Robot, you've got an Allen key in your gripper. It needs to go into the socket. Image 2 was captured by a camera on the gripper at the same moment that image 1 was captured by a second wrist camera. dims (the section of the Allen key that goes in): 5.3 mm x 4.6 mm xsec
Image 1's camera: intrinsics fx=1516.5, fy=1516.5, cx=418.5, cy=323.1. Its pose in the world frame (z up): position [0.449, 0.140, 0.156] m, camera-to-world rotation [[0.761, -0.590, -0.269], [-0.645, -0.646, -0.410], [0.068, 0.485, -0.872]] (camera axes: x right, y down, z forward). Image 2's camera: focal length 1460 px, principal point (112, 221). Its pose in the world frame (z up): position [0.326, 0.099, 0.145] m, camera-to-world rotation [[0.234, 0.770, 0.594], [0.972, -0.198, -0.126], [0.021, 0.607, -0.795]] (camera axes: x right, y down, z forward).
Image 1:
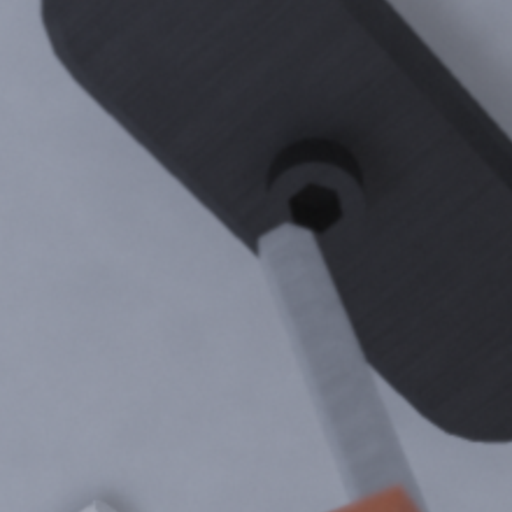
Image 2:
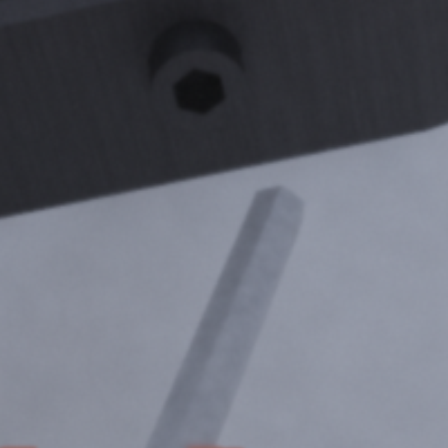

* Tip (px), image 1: (283, 243)
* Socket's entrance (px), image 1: (315, 208)
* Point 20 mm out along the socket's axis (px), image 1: (317, 302)
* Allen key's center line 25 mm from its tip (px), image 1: (368, 454)
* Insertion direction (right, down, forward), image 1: [-0.07, -0.48, 0.87]
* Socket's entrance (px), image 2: (199, 92)
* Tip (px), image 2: (280, 204)
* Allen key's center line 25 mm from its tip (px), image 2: (200, 400)
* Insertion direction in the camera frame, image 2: [-0.02, -0.61, 0.79]
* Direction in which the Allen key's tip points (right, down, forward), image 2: [0.34, -0.65, 0.68]
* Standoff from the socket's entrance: 19.5 mm
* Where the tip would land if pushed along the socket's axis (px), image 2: (259, 92)
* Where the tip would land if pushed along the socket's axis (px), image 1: (285, 157)
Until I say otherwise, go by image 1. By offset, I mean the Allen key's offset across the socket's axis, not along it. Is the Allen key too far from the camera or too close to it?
Too close to the camera, by 5.6 mm.
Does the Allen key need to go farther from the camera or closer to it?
Farther from the camera, by 5.6 mm.
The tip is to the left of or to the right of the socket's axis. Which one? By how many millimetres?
Left, 3.0 mm
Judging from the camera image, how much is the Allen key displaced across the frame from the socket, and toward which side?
3.0 mm toward the left
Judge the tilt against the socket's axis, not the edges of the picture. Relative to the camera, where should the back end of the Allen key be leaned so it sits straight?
Toward the camera
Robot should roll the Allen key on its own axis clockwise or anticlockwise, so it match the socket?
anticlockwise
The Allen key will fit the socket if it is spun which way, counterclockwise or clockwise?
counterclockwise
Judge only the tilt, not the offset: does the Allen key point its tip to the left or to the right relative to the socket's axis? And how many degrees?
Left, 15.3°
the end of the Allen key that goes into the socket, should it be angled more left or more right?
right
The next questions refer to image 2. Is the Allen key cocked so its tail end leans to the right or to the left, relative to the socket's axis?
Left
